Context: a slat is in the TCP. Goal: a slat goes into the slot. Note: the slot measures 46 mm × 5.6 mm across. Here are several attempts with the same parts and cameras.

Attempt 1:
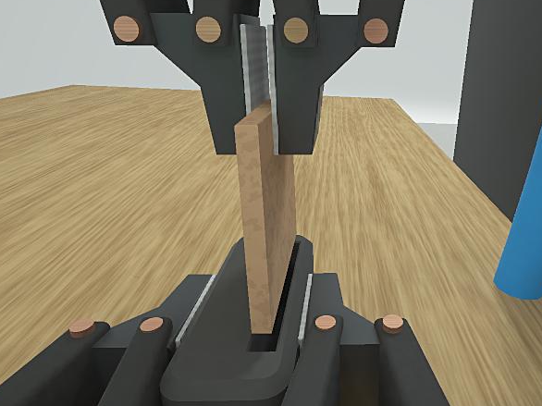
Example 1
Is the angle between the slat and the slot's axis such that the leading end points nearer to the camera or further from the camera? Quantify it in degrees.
0°
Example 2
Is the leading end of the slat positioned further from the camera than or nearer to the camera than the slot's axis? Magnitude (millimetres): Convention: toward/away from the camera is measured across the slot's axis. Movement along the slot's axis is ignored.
0.0 mm
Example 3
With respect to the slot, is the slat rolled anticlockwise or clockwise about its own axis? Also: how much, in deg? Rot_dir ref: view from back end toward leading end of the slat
0°
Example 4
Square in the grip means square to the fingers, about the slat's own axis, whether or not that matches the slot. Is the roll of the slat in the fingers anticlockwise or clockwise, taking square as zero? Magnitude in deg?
0°
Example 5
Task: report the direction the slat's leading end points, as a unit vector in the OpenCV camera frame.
[-0.01, 0.96, 0.30]

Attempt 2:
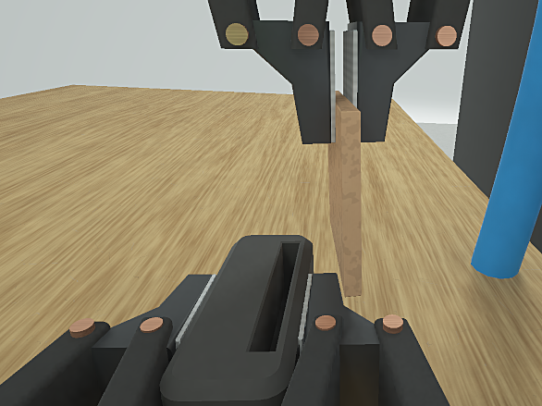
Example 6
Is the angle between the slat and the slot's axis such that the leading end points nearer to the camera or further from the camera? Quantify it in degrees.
Nearer, 2°
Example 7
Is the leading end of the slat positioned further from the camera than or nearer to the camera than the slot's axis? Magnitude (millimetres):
Further, 10.3 mm
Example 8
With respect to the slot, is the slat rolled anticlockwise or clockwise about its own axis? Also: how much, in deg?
Anticlockwise, 7°
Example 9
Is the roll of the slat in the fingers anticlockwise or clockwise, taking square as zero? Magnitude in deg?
0°
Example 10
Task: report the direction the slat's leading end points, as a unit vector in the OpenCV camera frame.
[0.01, 0.96, 0.26]

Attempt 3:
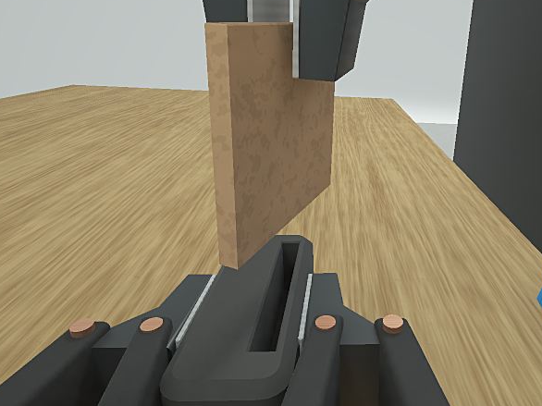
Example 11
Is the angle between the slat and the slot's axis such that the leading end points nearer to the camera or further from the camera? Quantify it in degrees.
Further, 4°
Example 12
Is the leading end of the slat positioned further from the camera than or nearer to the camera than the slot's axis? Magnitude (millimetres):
Nearer, 3.8 mm
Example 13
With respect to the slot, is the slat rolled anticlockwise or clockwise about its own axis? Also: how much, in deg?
Clockwise, 21°
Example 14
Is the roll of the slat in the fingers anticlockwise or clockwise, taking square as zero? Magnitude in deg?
Clockwise, 10°
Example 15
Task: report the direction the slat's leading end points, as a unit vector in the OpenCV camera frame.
[-0.06, 0.94, 0.34]

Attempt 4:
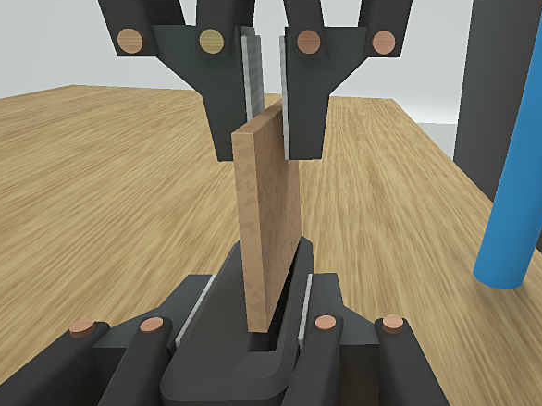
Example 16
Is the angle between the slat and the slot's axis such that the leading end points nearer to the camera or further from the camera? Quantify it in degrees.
0°
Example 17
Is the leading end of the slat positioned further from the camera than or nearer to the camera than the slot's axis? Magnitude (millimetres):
Further, 2.9 mm
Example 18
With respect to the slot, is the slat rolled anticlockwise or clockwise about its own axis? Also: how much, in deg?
Clockwise, 3°
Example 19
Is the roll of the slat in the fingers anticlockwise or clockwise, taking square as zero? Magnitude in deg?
Clockwise, 7°
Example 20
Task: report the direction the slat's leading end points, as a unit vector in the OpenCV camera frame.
[-0.01, 0.96, 0.30]
